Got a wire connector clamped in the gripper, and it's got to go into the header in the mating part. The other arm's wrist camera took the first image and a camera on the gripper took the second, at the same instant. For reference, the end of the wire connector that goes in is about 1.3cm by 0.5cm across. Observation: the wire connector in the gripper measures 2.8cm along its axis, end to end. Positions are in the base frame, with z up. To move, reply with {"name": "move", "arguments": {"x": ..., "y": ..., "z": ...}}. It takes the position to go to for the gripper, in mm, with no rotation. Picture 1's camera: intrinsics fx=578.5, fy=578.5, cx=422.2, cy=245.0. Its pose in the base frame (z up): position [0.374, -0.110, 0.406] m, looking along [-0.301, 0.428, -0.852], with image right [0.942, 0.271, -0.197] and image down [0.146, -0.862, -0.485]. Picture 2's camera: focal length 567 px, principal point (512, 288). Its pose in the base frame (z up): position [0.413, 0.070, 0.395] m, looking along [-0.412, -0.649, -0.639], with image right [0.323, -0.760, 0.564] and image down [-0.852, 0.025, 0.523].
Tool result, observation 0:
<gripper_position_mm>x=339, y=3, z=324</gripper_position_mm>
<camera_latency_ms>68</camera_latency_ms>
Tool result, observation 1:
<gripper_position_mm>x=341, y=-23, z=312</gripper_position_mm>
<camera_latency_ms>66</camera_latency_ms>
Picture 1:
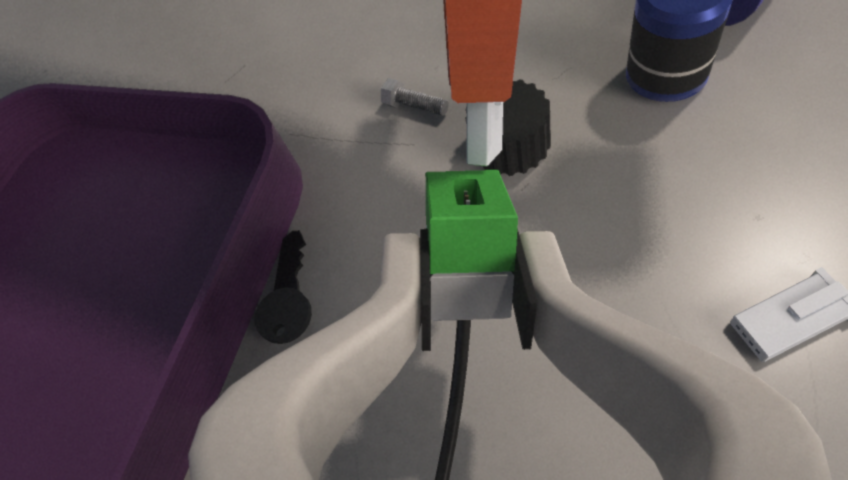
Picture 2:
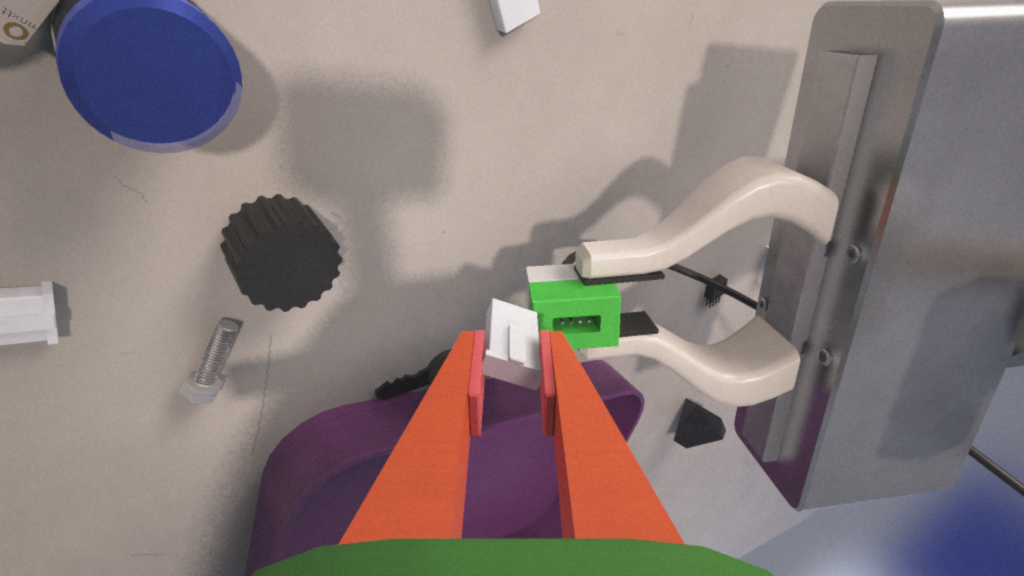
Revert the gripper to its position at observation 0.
{"name": "move", "arguments": {"x": 339, "y": 3, "z": 324}}
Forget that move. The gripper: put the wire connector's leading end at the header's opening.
{"name": "move", "arguments": {"x": 342, "y": -39, "z": 322}}
